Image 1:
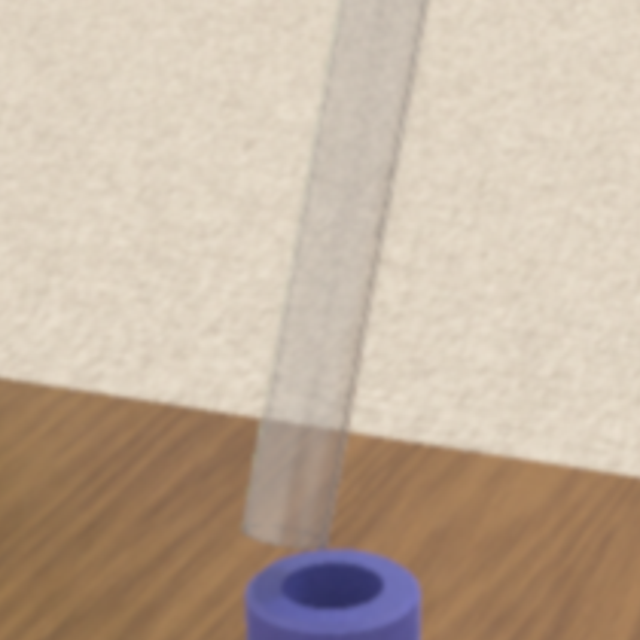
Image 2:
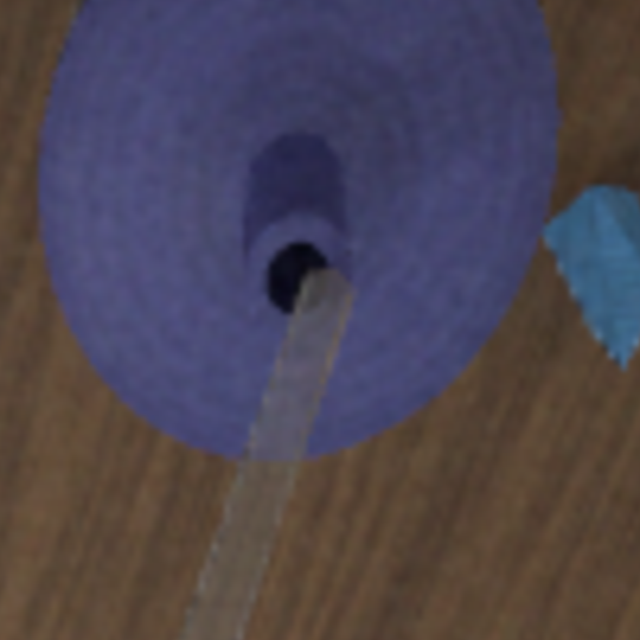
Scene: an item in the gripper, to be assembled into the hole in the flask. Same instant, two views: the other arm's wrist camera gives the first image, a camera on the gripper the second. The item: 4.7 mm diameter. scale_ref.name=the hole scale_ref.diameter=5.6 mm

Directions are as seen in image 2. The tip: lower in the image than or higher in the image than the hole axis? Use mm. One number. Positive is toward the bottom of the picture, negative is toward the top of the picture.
0.6

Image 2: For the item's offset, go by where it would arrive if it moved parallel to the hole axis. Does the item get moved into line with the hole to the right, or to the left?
left

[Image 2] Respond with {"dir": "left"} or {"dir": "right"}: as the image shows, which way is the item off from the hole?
{"dir": "right"}

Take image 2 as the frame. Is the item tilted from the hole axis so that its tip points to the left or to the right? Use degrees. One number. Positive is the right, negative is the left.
10

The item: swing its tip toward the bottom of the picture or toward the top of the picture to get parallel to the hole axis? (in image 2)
Down

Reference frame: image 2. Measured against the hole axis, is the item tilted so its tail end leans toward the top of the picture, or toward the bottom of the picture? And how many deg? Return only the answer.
Down, 15°
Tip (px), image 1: (284, 536)
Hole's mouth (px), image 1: (332, 585)
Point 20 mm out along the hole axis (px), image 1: (324, 235)
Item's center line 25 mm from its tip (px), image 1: (370, 74)
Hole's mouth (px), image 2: (297, 278)
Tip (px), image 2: (326, 296)
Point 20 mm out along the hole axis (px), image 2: (299, 344)
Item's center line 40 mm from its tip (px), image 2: (231, 578)
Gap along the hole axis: 2.5 mm
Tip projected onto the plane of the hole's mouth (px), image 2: (326, 288)
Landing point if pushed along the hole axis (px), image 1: (285, 578)

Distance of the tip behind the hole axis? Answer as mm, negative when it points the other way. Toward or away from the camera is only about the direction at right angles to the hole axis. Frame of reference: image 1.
1.0
